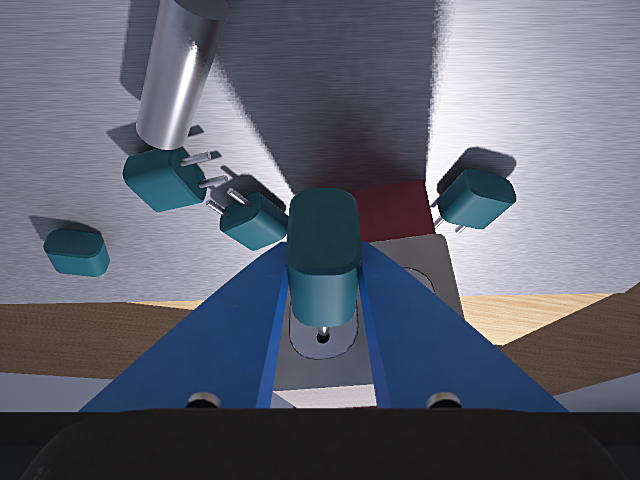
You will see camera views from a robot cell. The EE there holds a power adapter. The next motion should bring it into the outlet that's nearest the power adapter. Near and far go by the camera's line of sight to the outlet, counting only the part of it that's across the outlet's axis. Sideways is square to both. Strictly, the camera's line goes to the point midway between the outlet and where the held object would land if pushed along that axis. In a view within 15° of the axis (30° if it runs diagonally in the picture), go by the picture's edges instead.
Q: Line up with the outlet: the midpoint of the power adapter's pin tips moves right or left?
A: left

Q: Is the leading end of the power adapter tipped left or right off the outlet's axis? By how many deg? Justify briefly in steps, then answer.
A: Leading end at (323, 309)
30 mm back along its center line: (323, 262)
If it were straight, that would be at (303, 274)
The difference has a component of 23.1 px right
At about 2.95 px/mm, that's 23.1 / 2.95 = 7.8 mm
Its back end leans asin(7.8 / 30) = 15° that way, so its leading end points left
Answer: 15° left

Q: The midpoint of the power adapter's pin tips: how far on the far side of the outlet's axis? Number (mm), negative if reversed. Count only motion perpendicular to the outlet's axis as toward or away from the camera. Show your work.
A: Leading end at (323, 309), outlet at (322, 315)
Gap along the axis ≈ 10.8 mm
Pushed straight in, it lands at (329, 319)
Its miss has a component of 7.0 px toward the camera
Scale that way ≈ 2.17 px/mm
Offset = 7.0 / 2.17 = 3.2 mm
Answer: -3.2

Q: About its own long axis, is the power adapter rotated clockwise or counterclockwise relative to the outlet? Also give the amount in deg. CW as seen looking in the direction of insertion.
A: 0°
